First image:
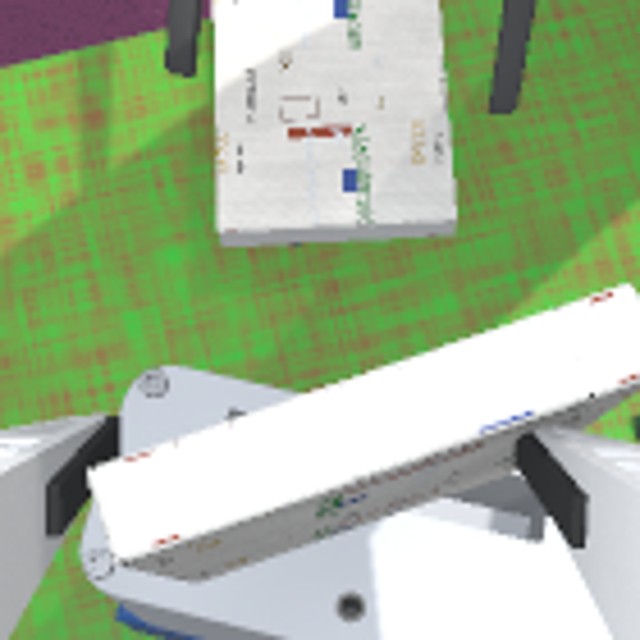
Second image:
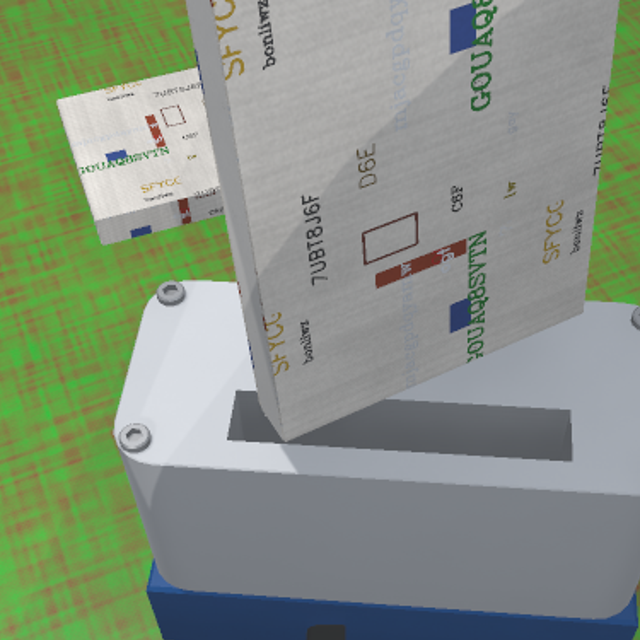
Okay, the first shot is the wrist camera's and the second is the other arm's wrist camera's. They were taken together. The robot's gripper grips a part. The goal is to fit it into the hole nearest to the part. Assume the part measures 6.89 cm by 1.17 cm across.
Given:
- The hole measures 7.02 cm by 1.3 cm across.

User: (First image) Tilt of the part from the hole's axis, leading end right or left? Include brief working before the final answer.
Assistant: Leading end at [351, 498]
50 mm back along its center line: [361, 469]
If it were straight, that would be at [351, 430]
The difference has a component of 10.0 px right
At about 6.28 px/mm, that's 10.0 / 6.28 = 1.6 mm
Its top leans asin(1.6 / 50) = 2° that way, so its leading end points left
=> left
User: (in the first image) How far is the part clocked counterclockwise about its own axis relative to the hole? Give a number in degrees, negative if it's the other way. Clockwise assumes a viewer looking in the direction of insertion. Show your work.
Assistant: Across its leading end, its midline runs from [188, 555] to [512, 442]
Matched to the hole, that would run from [186, 457] to [519, 539]
So it's rolled about 33° counterclockwise
=> +33
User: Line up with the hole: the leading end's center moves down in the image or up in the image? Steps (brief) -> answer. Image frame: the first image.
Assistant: Leading end at [351, 498], hole at [382, 475]
Gap along the axis ≈ 11.1 mm
Pushed straight in, it lands at [352, 509]
Its miss has a component of 34.7 px down in the image
Scale that way ≈ 4.69 px/mm
Offset = 34.7 / 4.69 = 7.4 mm
=> up
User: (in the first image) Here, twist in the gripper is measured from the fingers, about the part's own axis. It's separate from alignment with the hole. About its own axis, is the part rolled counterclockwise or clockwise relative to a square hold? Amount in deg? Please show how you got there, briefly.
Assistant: Across its leading end, its midline runs from [188, 555] to [512, 442]
Square in the fingers, that would run from [180, 494] to [523, 502]
So it's rolled about 21° counterclockwise
=> 21° counterclockwise
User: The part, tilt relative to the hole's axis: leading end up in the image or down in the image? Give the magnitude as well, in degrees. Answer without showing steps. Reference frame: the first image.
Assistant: 7° up
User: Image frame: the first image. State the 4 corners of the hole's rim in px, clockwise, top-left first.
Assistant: [229, 408], [554, 484], [542, 544], [213, 466]
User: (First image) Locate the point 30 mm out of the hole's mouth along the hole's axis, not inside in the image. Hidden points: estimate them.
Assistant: [386, 437]
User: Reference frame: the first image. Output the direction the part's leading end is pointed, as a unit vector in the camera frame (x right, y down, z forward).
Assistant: [0.00, 0.16, 0.99]
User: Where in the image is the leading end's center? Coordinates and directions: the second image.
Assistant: [425, 359]
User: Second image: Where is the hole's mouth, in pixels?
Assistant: [399, 425]
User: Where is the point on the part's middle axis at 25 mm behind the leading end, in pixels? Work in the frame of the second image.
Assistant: [423, 262]
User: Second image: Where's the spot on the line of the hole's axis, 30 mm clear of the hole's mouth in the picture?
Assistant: [403, 329]
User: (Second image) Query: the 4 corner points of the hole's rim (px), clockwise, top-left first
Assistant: [236, 390], [570, 409], [572, 461], [226, 440]
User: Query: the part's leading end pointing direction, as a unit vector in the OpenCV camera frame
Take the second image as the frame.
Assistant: [0.07, 0.69, 0.72]
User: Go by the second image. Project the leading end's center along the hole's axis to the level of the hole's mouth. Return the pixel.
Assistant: [423, 392]
